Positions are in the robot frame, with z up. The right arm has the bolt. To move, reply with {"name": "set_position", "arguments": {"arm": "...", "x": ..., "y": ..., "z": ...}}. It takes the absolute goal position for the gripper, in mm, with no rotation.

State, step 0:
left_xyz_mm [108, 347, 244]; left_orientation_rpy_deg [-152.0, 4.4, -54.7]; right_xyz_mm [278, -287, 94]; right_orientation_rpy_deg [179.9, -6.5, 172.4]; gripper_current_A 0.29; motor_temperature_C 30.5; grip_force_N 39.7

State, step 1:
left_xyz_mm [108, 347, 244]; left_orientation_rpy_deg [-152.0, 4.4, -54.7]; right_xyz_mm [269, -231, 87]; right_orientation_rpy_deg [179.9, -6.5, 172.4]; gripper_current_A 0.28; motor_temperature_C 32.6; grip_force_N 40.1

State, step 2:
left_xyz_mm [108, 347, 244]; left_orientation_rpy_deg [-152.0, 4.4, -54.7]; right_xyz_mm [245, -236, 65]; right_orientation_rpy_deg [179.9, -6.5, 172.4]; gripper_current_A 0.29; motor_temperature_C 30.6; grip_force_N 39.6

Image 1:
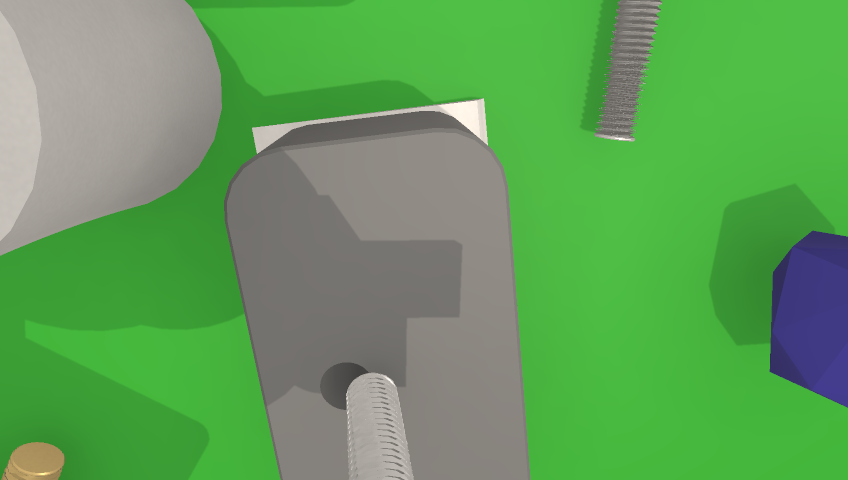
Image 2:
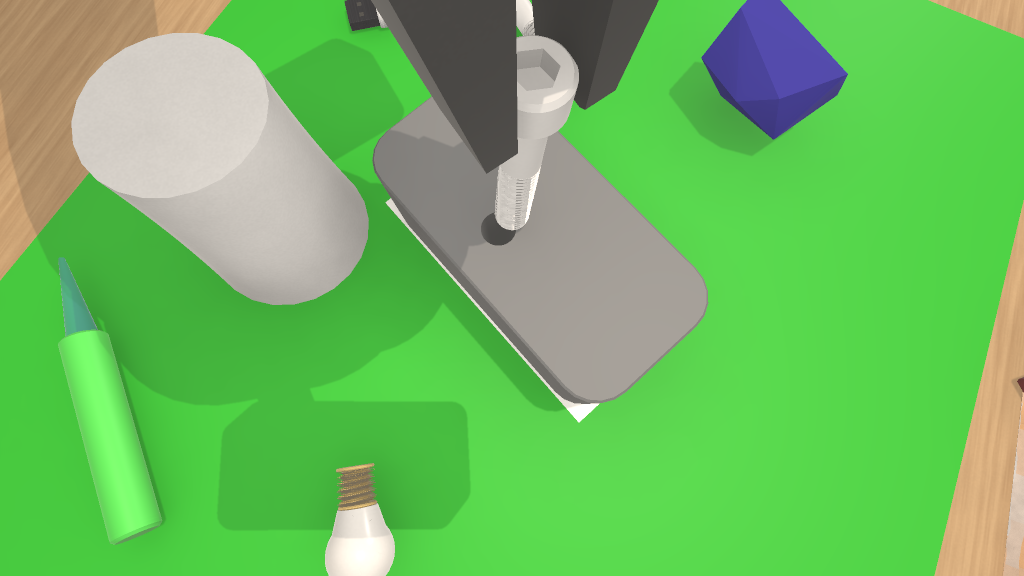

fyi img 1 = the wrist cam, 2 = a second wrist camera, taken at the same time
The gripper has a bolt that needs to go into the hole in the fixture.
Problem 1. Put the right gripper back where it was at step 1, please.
{"name": "set_position", "arguments": {"arm": "right", "x": 269, "y": -231, "z": 87}}

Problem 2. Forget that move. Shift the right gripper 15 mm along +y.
{"name": "set_position", "arguments": {"arm": "right", "x": 245, "y": -221, "z": 65}}
